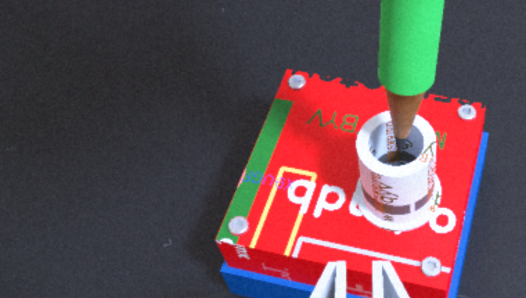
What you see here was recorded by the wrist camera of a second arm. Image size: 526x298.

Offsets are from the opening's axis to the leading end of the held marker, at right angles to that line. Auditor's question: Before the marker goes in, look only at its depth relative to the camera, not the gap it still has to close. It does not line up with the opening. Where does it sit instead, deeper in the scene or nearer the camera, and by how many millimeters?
Nearer the camera, 2.7 mm
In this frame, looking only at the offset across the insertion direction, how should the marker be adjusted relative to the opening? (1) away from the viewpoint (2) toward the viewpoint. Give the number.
1
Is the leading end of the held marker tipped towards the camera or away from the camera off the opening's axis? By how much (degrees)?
6° towards
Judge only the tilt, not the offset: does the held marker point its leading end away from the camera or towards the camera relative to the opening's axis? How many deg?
6° towards
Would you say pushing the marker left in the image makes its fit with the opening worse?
No
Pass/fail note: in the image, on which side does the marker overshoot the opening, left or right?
Right
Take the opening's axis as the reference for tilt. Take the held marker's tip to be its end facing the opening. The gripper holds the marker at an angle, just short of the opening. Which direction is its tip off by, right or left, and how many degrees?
Left, 4 degrees
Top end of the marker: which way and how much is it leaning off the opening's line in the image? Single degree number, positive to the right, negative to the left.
4°
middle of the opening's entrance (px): (396, 142)
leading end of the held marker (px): (400, 150)
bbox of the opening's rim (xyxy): [368, 119, 424, 166]
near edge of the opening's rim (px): (397, 166)
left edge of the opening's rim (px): (368, 143)
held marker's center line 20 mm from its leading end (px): (404, 99)
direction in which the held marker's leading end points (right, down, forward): [-0.04, 0.66, 0.75]
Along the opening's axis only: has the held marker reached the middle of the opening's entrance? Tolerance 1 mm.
yes
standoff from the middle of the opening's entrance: 0.2 mm
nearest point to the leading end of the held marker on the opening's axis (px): (396, 142)
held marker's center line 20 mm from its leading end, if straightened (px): (398, 105)
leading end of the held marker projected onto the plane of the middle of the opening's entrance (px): (400, 150)
